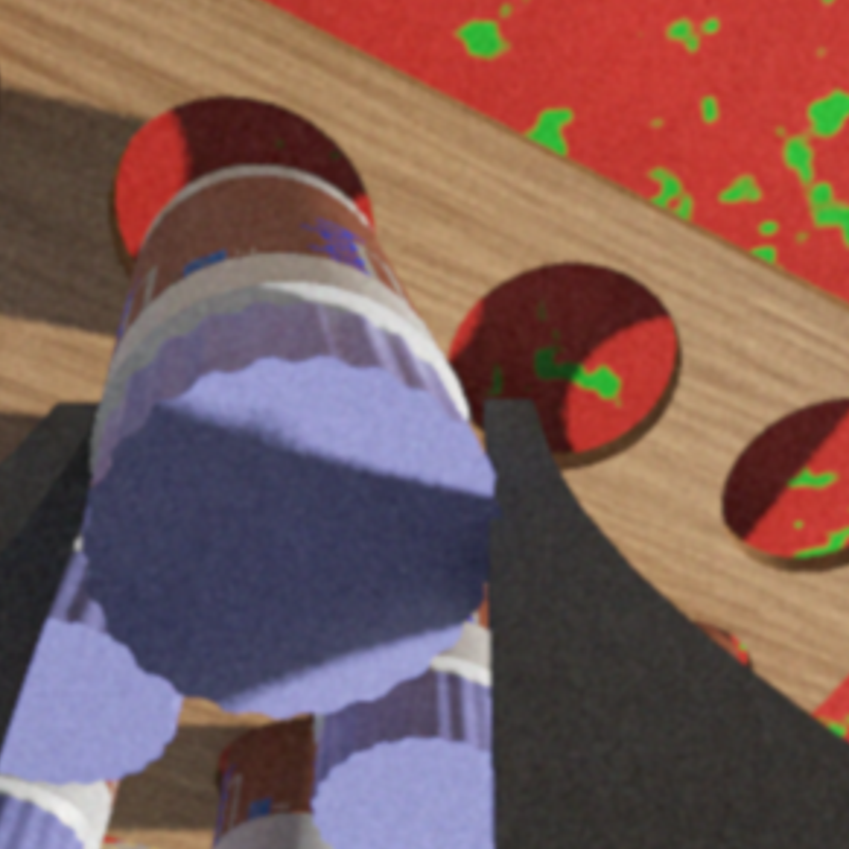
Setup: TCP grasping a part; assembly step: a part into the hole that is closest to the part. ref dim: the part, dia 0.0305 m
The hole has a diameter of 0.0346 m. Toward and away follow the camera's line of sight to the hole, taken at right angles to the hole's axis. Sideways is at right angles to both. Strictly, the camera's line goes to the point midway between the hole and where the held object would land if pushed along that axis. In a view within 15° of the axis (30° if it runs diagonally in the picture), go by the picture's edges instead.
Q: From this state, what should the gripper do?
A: Tilt the part's rear end 6° left and 10° away from the camera, pivoting on its leading end. Move the part 4.6 mm left and 1.8 mm towards the camera. Then guide it straight in.
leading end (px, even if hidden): x=264, y=287
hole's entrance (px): x=243, y=230
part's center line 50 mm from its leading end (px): x=288, y=463
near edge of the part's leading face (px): x=295, y=185
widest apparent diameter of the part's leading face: 216 px
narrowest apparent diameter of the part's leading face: 205 px
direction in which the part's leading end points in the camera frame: [-0.22, -0.44, 0.87]
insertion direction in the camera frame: [-0.05, -0.55, 0.83]
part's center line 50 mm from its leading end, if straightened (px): x=195, y=532
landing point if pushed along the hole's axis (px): x=273, y=254
